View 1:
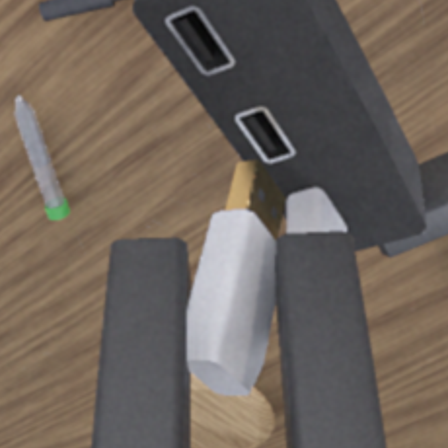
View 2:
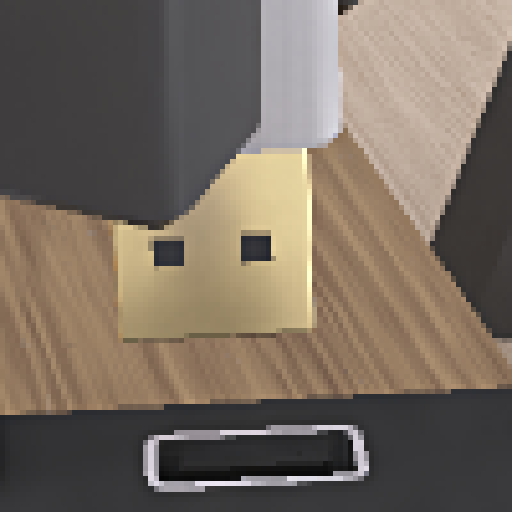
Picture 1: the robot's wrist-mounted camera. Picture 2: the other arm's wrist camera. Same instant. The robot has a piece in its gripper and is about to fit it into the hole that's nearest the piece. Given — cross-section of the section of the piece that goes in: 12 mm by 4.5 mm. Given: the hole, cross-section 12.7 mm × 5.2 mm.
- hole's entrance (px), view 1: (265,135)
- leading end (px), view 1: (262,180)
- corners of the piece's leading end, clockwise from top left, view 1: (236,161), (259,158), (287,198), (265,201)
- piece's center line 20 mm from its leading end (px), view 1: (240,274)
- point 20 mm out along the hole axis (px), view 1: (260,219)
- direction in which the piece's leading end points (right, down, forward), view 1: [0.22, -0.77, 0.60]
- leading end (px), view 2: (216,326)
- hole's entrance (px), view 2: (255,457)
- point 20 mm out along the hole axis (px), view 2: (249,171)
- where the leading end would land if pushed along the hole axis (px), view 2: (220,447)
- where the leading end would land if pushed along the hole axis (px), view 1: (264,145)
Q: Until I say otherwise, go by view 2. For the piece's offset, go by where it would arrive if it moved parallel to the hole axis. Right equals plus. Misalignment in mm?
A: -2.3 mm
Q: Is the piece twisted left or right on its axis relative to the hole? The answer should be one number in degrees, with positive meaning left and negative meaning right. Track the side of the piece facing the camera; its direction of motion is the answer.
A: 1
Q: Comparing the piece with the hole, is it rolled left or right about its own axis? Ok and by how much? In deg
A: 1 degree left
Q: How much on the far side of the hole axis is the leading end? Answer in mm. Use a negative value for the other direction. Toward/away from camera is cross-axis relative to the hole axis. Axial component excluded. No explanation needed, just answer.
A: 1.3
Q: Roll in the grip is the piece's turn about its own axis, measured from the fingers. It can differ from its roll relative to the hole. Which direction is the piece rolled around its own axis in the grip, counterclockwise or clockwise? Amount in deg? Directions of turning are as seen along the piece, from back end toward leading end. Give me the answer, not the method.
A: 27 degrees counterclockwise
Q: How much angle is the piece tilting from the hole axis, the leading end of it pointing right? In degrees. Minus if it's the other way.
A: 1
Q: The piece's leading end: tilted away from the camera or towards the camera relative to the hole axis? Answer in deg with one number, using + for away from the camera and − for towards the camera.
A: -9
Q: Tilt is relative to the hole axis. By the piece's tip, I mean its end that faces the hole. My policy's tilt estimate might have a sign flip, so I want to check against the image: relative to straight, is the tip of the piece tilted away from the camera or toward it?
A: The tip is tilted toward the camera.
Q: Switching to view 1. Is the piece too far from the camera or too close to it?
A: Too far from the camera, by 2.6 mm.
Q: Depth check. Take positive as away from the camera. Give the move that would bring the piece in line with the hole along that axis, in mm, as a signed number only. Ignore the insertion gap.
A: -2.6
